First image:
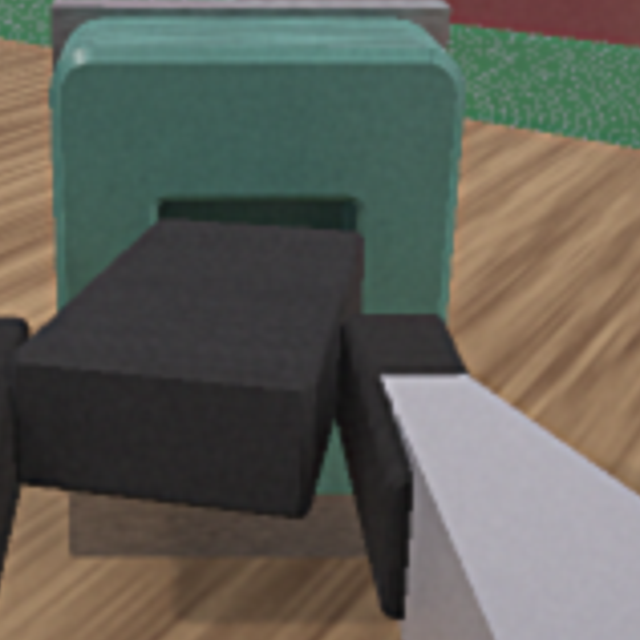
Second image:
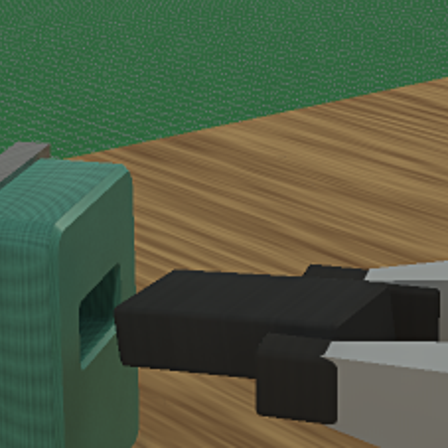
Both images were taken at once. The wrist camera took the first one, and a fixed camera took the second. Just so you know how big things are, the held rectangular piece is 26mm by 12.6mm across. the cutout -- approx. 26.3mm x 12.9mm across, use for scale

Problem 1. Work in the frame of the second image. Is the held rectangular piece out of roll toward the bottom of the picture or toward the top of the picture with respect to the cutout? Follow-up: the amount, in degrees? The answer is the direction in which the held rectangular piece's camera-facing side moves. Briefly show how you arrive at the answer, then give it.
Across its tip, its midline runs from (143, 291) to (150, 341)
Matched to the cutout, that would run from (143, 291) to (150, 341)
So it's rolled about 0°
Answer: 0 degrees
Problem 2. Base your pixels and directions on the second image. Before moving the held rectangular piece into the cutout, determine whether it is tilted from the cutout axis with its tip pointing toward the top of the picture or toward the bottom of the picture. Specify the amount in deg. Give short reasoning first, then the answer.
Tip at (146, 316)
30 mm back along its center line: (277, 326)
If it were straight, that would be at (291, 331)
The difference has a component of 3.3 px toward the top of the picture
At about 5.11 px/mm, that's 3.3 / 5.11 = 0.6 mm
Its rear end leans asin(0.6 / 30) = 1° that way, so its tip points toward the bottom of the picture
Answer: Down, 1 degree
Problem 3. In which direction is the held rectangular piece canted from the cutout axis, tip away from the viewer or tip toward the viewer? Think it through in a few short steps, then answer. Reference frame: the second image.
If it were straight, the held rectangular piece would be seen about 74° from end-on
It's seen about 59° from end-on
Its rear end leans 74 - 59 = 15° toward the viewer, so its tip points away from the viewer
Answer: Away
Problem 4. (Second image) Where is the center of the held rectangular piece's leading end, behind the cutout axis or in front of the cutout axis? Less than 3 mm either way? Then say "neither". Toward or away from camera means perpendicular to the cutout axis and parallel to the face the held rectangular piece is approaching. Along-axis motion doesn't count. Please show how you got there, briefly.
The second image: tip at (146, 316), cutout at (101, 314)
The first image: tip at (257, 272), cutout at (256, 249)
Let g be the gap along the axis, d the offset away from the second image's camera, and s the offset downward in the second image
s ≈ -0.7 mm
In the second image it looks 9.4 mm out along the axis: 0.95 g + 0.3 d = 9.4
In the first image it looks -0.4 mm across the axis (right is positive): 0.85 d - 0.52 s = -0.4
Solving: g = 10.2 mm, d = -0.9 mm
Answer: neither
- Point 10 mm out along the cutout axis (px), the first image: (261, 279)
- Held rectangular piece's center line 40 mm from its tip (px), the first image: (180, 397)
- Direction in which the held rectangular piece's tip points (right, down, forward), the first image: [0.23, -0.20, 0.95]
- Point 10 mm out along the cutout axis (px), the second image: (147, 319)
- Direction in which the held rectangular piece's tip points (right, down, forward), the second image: [-0.78, 0.05, 0.62]
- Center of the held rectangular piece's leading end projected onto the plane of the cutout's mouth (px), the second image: (100, 311)
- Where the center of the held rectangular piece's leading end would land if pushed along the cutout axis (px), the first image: (252, 241)
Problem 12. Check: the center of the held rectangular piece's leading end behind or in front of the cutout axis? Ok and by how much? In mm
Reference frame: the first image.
In front, 1.1 mm
